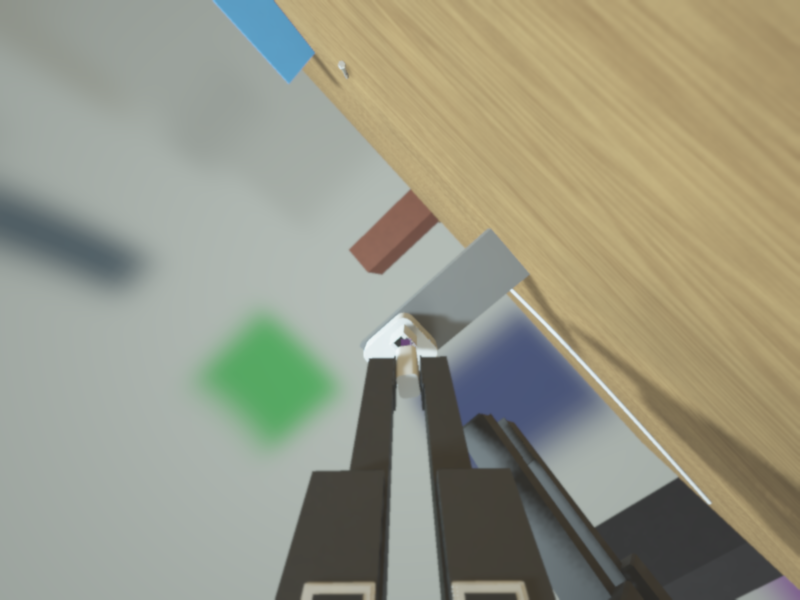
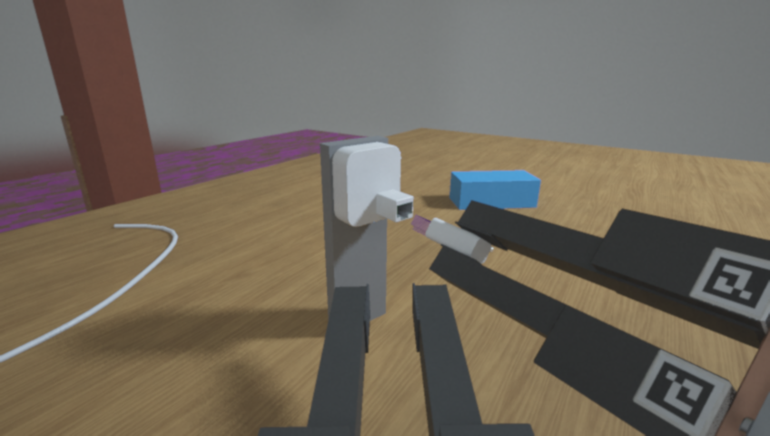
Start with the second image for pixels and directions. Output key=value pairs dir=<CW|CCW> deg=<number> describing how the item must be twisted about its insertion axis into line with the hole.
dir=CCW deg=34
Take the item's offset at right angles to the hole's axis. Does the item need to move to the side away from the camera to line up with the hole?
No
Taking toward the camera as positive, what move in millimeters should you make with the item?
4 mm
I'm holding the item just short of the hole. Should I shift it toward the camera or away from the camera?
I should shift it toward the camera.
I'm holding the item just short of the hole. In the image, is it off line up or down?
down
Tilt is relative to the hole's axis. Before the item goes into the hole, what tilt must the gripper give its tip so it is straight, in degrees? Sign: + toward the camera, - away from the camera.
+3°
